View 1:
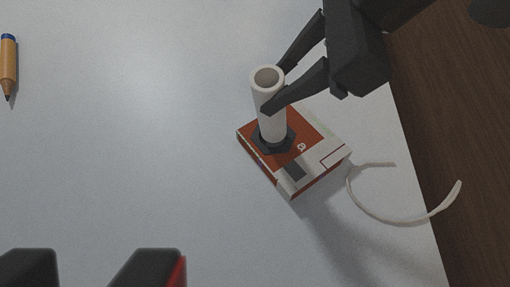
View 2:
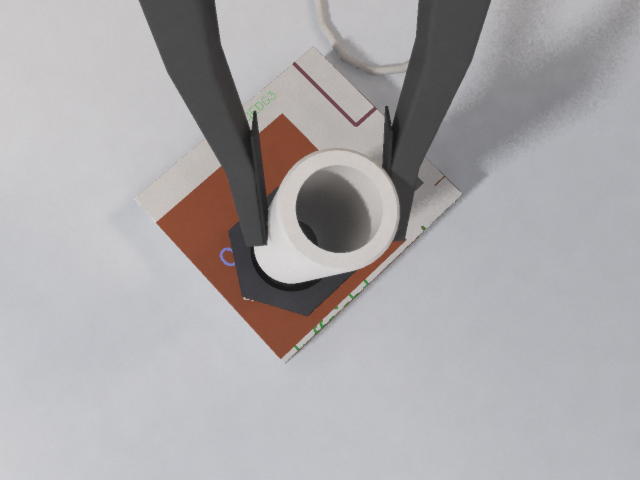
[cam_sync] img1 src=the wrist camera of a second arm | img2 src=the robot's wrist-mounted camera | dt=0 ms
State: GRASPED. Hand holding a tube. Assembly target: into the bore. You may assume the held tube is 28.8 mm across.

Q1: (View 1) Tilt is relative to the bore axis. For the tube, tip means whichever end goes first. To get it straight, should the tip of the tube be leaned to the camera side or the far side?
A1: Lean it 8° to the camera side.
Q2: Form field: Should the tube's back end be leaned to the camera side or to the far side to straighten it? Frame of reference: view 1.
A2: The back end should be leaned 8° to the far side.
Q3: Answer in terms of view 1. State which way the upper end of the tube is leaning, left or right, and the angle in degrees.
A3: Left, 6 degrees
